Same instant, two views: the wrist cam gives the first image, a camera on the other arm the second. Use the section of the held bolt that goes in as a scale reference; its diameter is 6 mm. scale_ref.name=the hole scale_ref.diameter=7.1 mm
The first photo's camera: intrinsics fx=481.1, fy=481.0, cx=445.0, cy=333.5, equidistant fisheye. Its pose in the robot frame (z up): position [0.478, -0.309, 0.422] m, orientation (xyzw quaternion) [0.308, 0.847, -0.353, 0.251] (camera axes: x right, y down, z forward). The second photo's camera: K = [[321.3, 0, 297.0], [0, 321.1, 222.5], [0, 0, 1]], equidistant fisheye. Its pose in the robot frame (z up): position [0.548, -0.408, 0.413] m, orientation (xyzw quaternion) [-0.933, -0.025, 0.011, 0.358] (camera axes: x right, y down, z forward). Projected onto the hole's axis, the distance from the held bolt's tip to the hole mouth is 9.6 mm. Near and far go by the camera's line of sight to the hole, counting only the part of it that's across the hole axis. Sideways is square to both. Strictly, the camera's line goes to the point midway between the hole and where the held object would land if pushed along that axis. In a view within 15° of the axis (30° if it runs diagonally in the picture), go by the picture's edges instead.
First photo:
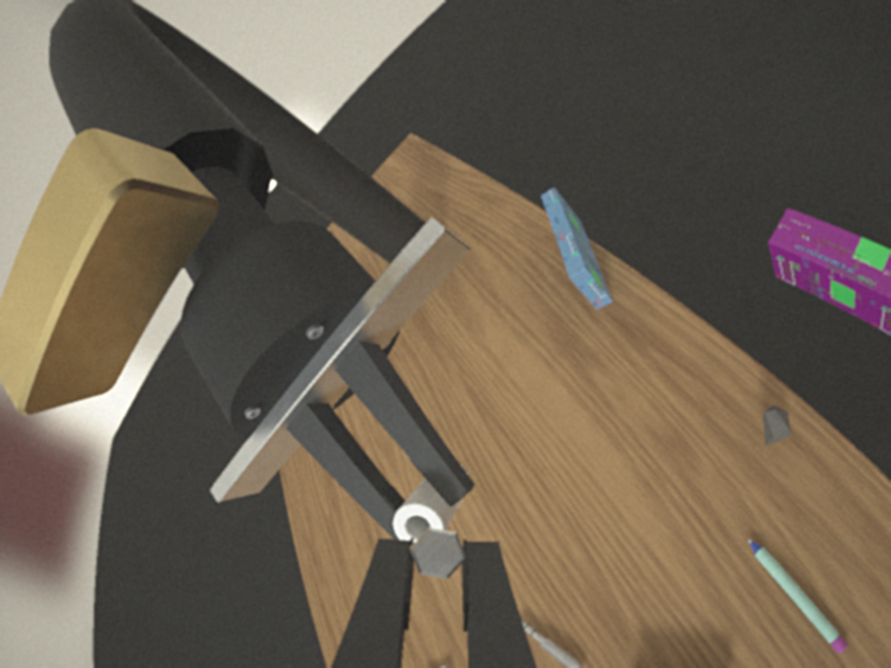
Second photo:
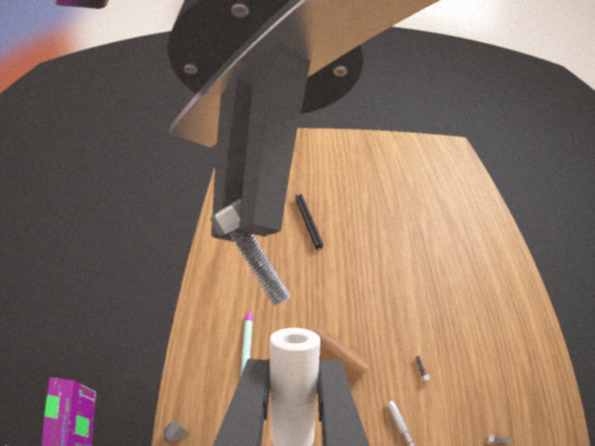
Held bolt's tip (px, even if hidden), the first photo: (433, 548)
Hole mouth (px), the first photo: (417, 527)
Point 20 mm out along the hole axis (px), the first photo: (394, 562)
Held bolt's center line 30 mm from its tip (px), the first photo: (438, 553)
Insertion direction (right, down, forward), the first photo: [0.23, -0.05, 0.97]
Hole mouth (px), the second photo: (294, 337)
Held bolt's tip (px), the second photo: (281, 299)
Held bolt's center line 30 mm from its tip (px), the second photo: (226, 210)
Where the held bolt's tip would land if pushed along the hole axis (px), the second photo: (281, 329)
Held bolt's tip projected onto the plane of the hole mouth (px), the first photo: (442, 532)
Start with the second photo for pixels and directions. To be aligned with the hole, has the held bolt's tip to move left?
No
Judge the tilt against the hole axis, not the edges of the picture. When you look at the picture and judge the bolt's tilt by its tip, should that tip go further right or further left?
The tip should go further left.
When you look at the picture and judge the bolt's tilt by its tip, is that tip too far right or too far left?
The tip is too far right.
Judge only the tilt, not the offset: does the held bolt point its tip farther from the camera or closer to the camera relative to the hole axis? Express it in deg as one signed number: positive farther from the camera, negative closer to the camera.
+7
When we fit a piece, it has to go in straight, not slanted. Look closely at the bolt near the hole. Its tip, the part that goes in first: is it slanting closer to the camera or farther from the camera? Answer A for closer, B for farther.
B
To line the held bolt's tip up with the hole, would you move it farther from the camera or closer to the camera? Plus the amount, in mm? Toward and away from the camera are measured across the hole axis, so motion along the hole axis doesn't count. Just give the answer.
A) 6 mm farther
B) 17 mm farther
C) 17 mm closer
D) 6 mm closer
D
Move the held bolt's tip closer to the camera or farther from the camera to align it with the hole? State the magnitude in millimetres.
Closer, 6 mm
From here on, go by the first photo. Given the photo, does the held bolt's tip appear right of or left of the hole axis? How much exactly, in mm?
Right, 6 mm
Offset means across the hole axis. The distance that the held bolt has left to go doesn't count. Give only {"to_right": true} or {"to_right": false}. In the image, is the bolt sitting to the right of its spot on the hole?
{"to_right": true}
